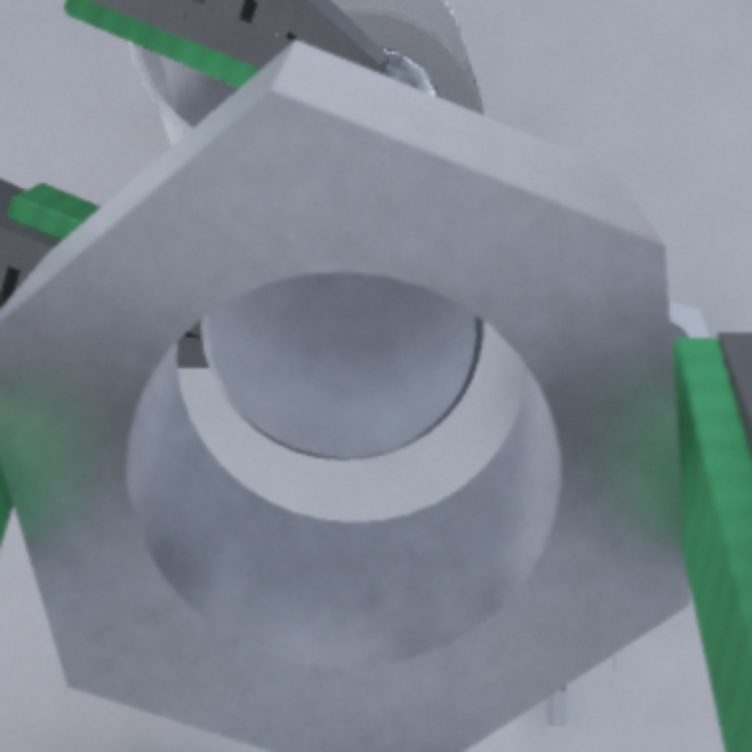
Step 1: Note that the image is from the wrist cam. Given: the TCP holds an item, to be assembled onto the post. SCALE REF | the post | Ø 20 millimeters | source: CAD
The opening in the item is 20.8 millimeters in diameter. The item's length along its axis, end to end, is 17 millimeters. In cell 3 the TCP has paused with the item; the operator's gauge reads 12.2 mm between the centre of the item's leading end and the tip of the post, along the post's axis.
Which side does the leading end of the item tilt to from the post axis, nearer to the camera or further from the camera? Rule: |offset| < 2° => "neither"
neither

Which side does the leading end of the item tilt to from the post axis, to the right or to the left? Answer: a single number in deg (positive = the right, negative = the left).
0

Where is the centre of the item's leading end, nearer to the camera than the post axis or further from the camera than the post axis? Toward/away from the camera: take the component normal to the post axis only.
Nearer
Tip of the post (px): [342, 333]
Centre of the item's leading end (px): [352, 363]
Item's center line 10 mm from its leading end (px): [347, 427]
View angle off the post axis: 19°
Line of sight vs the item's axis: 20°
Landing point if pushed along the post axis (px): [358, 302]
